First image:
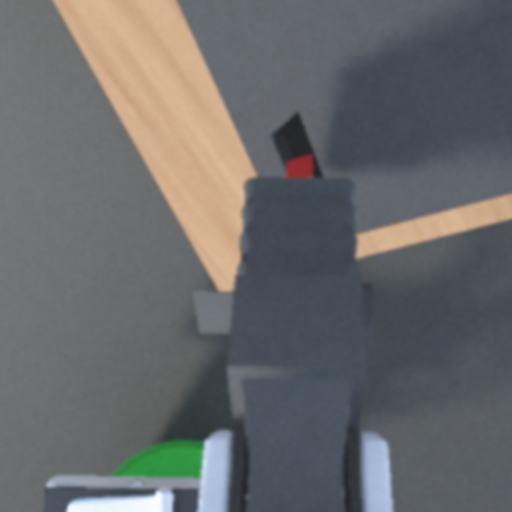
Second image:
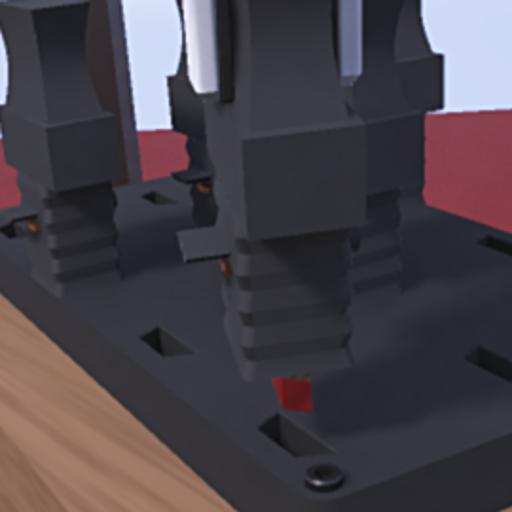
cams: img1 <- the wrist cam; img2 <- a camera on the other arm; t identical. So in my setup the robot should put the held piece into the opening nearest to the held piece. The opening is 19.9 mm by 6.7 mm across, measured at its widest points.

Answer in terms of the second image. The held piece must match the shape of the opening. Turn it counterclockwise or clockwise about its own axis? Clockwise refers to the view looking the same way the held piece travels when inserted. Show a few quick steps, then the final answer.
Across its tip, its midline runs from (276, 392) to (300, 388)
Matched to the opening, that would run from (278, 394) to (298, 386)
So it's rolled about 19° clockwise
=> Counterclockwise
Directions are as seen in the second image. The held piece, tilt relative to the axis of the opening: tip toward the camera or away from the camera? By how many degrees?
Away, 7 deg
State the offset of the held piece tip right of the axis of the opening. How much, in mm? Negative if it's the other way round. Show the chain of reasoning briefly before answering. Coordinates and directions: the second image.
Tip at (288, 390), opening at (291, 436)
Gap along the axis ≈ 9.5 mm
Pushed straight in, it lands at (291, 435)
Its miss has a component of 0.0 px right
Scale that way ≈ 5.42 px/mm
Offset = 0.0 / 5.42 = 0.0 mm
=> 0.0
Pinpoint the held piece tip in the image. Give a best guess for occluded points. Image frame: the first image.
(299, 185)
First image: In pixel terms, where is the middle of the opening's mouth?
(299, 158)
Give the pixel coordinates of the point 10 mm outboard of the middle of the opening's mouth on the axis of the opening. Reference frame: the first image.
(299, 187)
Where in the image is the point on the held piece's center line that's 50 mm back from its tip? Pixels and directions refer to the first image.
(296, 411)
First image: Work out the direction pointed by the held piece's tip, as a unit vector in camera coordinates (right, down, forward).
[0.01, -0.77, 0.64]
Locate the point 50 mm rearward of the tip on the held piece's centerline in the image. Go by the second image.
(276, 123)
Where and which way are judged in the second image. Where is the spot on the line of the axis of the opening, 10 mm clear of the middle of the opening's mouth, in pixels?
(288, 387)
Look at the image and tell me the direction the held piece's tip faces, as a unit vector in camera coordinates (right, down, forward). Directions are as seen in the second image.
[0.07, 0.85, 0.52]
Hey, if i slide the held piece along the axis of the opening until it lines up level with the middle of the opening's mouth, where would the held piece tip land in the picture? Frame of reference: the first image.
(299, 158)
